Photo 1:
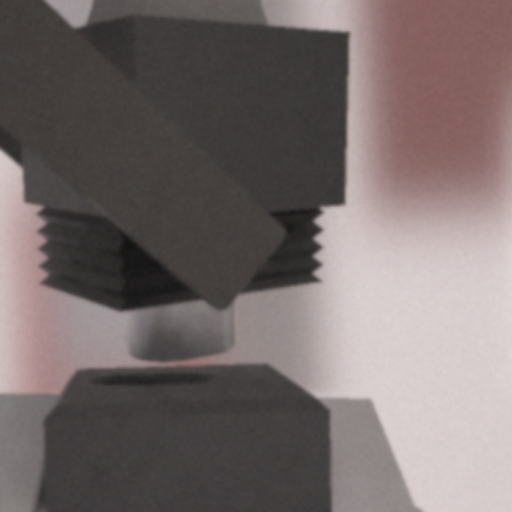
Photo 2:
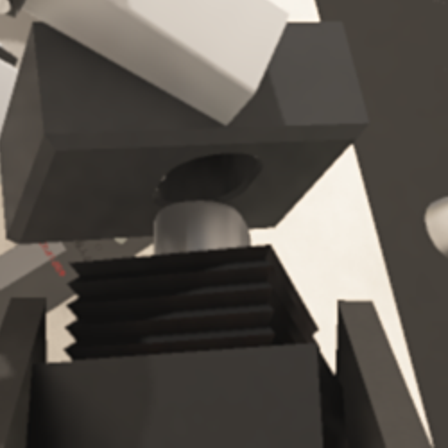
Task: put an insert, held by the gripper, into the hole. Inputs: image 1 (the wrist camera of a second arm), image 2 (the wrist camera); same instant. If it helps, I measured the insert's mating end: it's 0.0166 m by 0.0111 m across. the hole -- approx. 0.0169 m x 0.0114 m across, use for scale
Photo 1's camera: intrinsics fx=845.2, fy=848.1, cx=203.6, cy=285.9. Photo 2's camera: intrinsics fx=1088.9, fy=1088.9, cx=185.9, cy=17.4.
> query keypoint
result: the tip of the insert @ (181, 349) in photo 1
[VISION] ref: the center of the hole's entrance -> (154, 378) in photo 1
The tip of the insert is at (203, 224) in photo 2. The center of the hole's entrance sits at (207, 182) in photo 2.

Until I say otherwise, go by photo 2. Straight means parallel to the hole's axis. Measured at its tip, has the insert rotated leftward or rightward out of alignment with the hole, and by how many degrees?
Rightward, 9°

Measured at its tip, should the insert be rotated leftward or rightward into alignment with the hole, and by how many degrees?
Leftward, 9°

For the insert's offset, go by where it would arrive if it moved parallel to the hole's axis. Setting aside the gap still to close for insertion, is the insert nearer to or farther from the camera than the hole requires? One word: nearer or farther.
farther

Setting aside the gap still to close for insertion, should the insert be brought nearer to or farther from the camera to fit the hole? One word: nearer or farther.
nearer

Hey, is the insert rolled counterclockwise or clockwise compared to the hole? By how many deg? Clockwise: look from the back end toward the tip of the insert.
30° counterclockwise

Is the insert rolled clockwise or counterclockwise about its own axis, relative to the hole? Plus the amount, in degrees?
30° counterclockwise

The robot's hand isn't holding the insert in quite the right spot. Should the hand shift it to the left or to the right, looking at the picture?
It should shift it to the right.

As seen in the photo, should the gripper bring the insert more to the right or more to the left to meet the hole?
It should bring it more to the right.

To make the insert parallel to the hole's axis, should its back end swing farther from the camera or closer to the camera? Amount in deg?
3° farther

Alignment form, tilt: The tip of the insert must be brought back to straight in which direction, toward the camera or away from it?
The tip must be brought back 3° toward the camera.

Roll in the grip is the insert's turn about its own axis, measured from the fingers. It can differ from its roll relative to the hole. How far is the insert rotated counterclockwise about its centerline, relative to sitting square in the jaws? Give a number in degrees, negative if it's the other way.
16

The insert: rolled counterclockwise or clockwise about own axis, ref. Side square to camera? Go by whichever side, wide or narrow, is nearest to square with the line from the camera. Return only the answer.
Counterclockwise

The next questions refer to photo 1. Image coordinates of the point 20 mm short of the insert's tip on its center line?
(179, 209)

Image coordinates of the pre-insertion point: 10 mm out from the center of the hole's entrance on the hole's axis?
(152, 308)

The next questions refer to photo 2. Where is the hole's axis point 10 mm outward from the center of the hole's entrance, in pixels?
(220, 258)

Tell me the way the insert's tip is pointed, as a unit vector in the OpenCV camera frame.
[0.00, -0.84, 0.54]

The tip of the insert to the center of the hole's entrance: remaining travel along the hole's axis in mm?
4 mm

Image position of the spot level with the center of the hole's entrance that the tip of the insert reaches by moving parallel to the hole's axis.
(198, 194)

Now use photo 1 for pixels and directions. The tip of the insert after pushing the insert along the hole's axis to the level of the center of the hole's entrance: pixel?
(182, 378)
